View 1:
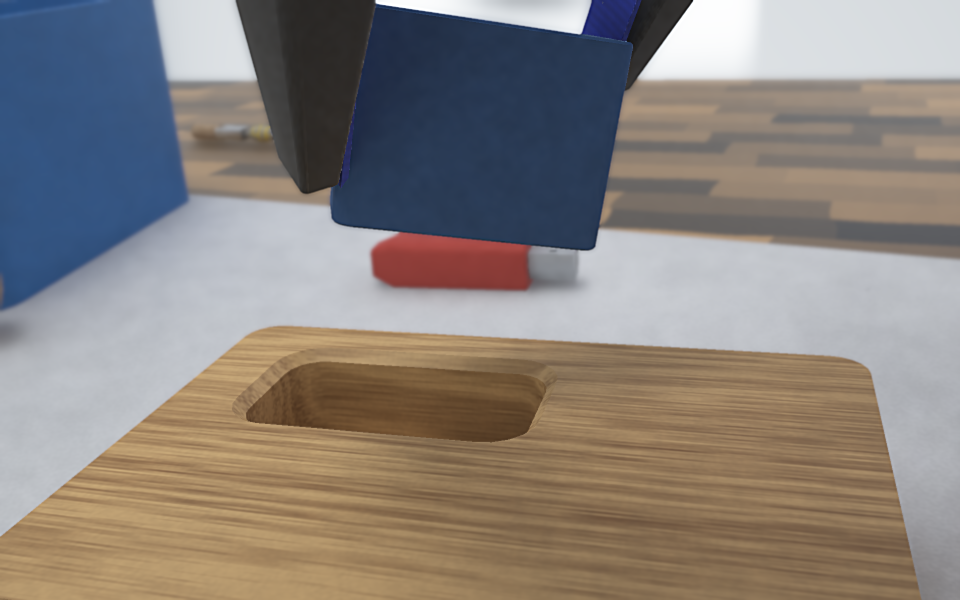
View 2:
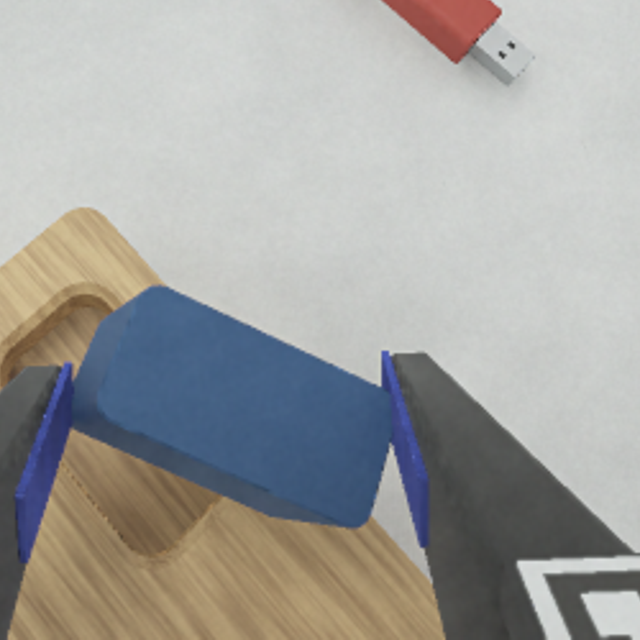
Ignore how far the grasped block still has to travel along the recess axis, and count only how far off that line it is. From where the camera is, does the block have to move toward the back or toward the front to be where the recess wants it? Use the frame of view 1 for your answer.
front
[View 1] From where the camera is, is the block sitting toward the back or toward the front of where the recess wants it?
back
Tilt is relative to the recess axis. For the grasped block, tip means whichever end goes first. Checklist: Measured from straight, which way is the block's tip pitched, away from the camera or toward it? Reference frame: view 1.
The tip is pitched 3° toward the camera.
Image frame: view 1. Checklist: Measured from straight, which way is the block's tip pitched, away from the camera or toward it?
The tip is pitched 3° toward the camera.
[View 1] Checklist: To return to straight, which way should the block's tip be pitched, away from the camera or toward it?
The tip should be pitched 3° away from the camera.
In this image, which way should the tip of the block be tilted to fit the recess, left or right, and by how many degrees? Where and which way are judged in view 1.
Right, 12 degrees
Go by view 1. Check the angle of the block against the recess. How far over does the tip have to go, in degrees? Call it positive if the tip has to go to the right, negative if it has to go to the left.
+12°
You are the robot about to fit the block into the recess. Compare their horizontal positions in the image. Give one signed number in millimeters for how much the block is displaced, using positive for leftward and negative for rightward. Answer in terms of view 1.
-11 mm
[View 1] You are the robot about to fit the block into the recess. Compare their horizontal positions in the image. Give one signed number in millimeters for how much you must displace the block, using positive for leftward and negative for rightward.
+11 mm
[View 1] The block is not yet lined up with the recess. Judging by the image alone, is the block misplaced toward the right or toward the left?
Toward the right
